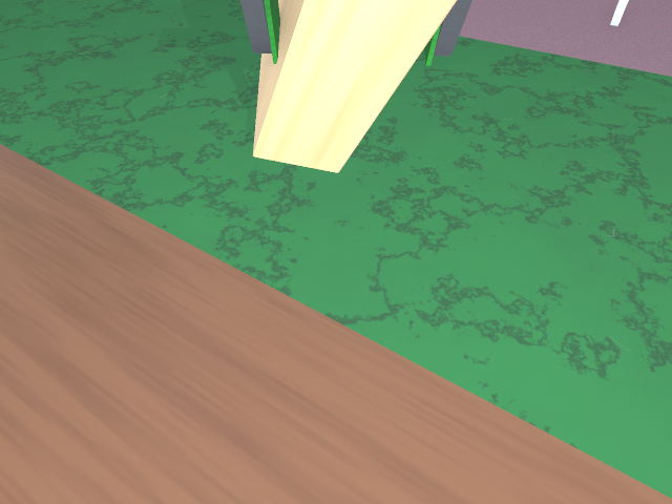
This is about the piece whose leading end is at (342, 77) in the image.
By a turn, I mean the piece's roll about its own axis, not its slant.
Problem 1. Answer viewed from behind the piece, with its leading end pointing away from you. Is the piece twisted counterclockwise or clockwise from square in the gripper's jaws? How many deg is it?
counterclockwise, 19 degrees
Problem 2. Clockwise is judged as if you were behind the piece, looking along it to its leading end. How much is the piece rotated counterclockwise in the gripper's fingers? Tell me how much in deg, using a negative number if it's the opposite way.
+19
